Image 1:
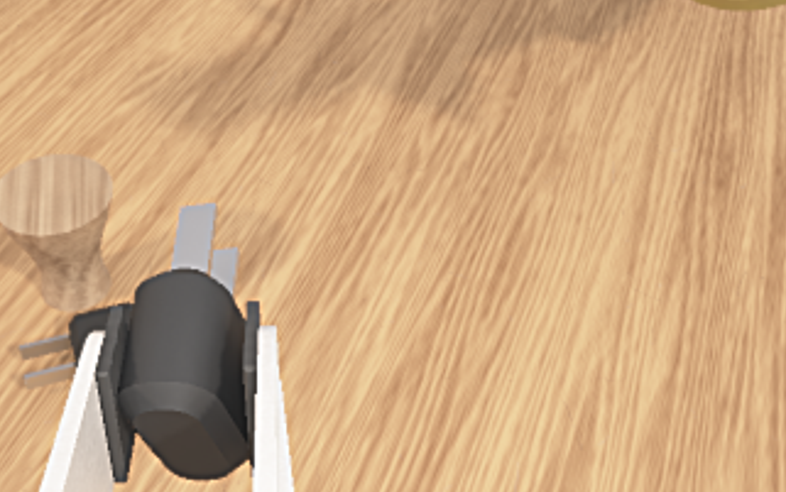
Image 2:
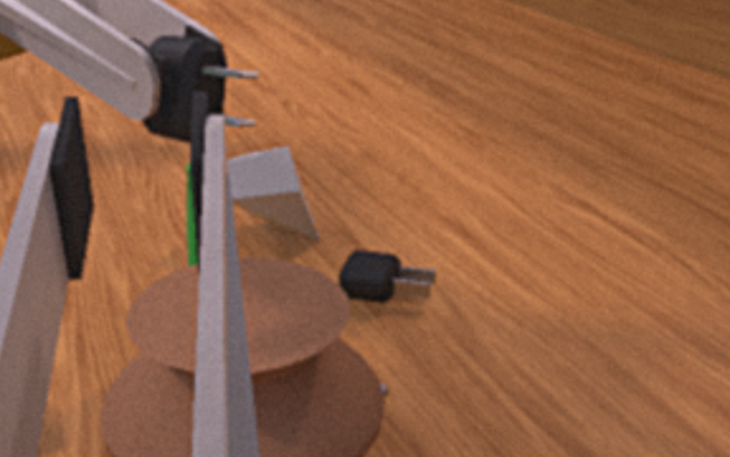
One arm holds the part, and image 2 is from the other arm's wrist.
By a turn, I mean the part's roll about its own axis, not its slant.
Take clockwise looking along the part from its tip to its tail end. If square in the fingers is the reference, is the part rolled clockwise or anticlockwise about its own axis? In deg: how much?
13° clockwise

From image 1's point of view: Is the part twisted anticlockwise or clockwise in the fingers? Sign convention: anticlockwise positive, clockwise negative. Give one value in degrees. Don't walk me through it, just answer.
13

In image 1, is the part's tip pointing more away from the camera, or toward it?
Away

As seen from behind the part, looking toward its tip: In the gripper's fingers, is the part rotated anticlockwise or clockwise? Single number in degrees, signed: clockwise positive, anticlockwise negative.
-13

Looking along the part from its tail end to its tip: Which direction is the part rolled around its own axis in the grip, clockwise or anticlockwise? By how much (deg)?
13° anticlockwise
